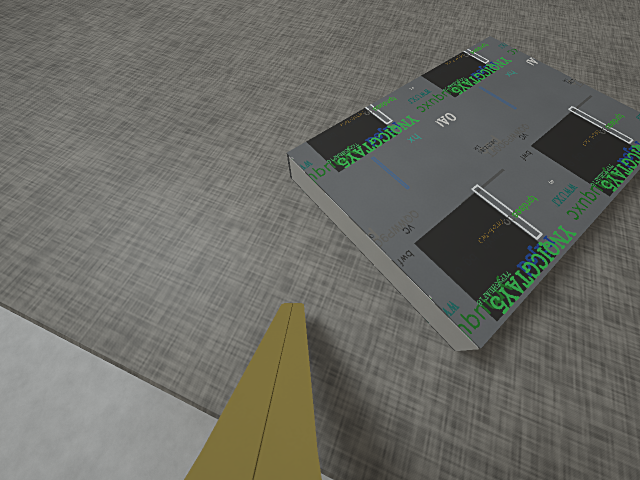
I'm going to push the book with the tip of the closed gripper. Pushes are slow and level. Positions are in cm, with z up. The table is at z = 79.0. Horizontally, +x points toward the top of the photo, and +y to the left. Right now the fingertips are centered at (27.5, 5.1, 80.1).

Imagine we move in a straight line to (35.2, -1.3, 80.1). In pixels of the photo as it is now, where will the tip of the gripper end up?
(414, 167)

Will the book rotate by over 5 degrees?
Yes
